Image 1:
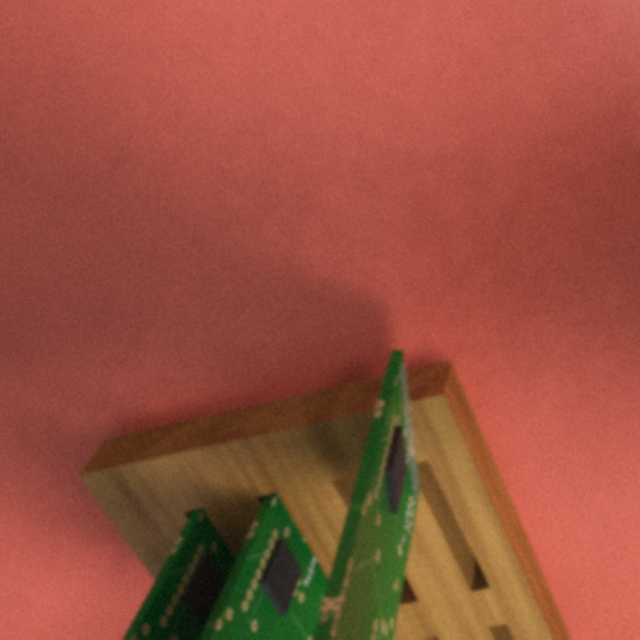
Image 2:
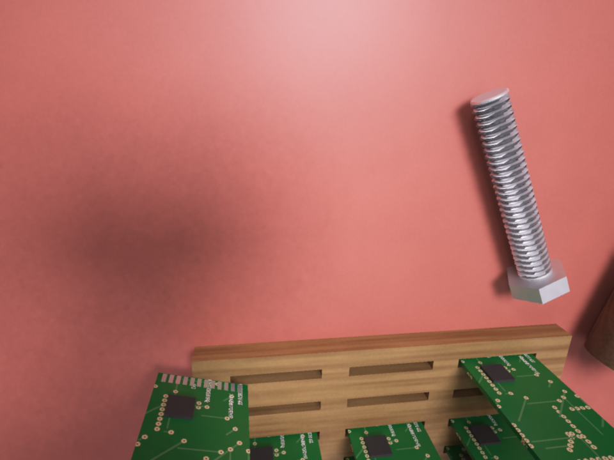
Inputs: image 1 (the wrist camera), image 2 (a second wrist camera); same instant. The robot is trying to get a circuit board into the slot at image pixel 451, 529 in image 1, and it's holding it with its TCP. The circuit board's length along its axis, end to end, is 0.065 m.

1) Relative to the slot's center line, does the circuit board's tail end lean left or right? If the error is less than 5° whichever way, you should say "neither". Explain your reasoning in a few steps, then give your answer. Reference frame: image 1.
Tip at (406, 423)
30 mm back along its center line: (363, 618)
If it were straight, that would be at (351, 615)
The difference has a component of 12.8 px right
At about 9.18 px/mm, that's 12.8 / 9.18 = 1.4 mm
Its tail end leans asin(1.4 / 30) = 3° that way, so its tip points left
Answer: neither
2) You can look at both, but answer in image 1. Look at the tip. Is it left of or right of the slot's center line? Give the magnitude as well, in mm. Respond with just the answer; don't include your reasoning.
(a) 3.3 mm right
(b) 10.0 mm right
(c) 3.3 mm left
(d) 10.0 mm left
d
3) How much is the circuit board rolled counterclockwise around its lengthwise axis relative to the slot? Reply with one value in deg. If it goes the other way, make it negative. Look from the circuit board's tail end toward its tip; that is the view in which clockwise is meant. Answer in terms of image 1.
-16
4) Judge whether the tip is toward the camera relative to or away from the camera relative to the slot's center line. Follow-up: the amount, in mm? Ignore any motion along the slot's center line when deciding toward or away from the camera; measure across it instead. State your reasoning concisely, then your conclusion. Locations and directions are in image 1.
Image 1: tip at (406, 423), slot at (451, 529)
Image 2: tip at (203, 380), slot at (276, 377)
Let g be the gap along the axis, d the offset away from image 1's camera, and s the offset to the right in image 1
s ≈ -10.0 mm
In image 1 it looks -12.8 mm out along the axis: 0.76 g + 0.65 d + 0.03 s = -12.8
In image 2 it looks -21.9 mm across the axis (right is positive): 0.83 d + 0.56 s = -21.9
Solving: g = 0.3 mm, d = -19.6 mm
Answer: Toward, 19.6 mm
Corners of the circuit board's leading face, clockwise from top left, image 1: (391, 349), (403, 348), (420, 490), (409, 490)
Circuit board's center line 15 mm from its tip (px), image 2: (198, 416)
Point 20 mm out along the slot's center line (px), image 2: (281, 427)
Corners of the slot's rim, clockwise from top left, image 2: (230, 376), (322, 369), (321, 378), (230, 385)
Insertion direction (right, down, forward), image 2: [-0.14, -0.32, 0.94]
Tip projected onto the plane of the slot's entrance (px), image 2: (203, 379)
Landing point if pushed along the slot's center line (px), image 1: (407, 421)
